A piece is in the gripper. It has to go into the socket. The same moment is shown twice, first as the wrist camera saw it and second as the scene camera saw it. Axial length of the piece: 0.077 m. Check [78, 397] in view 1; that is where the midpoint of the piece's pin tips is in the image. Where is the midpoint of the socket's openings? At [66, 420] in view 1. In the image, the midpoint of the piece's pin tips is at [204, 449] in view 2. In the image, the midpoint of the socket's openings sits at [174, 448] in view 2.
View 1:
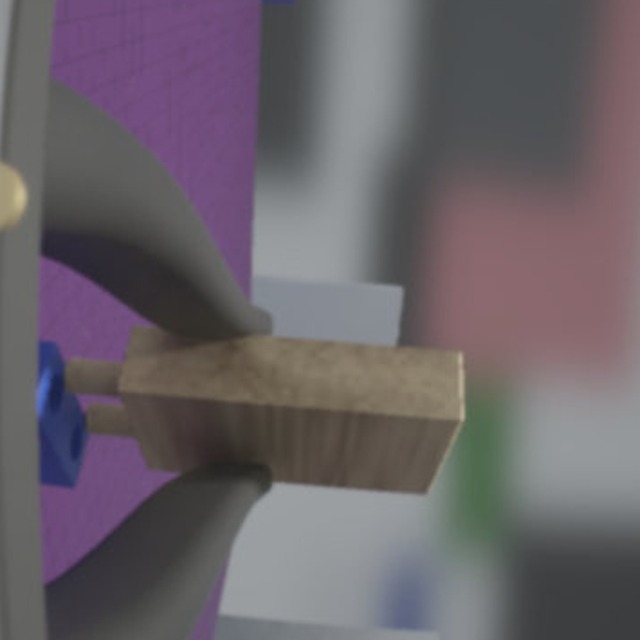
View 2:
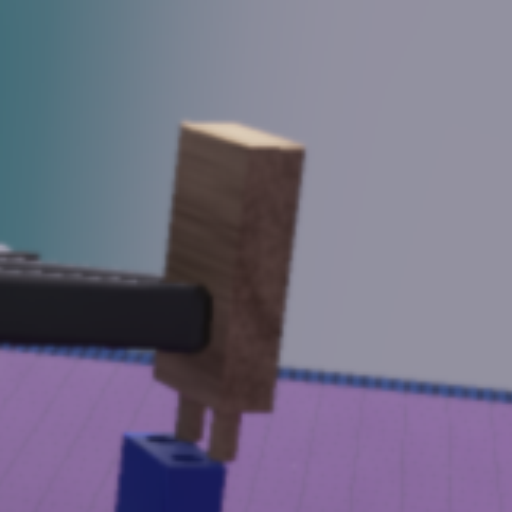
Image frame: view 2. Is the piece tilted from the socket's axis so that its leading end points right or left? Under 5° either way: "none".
none

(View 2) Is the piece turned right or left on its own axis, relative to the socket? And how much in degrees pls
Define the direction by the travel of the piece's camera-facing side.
right, 5°

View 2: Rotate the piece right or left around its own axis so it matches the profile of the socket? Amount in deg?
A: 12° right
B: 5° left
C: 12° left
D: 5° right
B

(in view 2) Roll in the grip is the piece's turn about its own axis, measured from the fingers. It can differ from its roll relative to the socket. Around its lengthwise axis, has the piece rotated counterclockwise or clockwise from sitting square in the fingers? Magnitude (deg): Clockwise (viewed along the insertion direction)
clockwise, 30°
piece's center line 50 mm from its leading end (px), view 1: [315, 419]
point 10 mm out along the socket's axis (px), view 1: [112, 424]
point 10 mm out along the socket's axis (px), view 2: [178, 409]
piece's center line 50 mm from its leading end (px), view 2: [228, 246]
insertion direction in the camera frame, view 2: [-0.05, 0.95, 0.32]
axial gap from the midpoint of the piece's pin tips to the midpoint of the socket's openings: 0 mm
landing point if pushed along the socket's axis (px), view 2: [204, 451]
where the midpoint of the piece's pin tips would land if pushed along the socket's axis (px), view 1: [76, 397]

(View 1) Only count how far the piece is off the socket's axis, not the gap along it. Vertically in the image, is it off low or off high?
High

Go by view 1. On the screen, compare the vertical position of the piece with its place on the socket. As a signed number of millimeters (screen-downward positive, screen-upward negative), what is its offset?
-5 mm
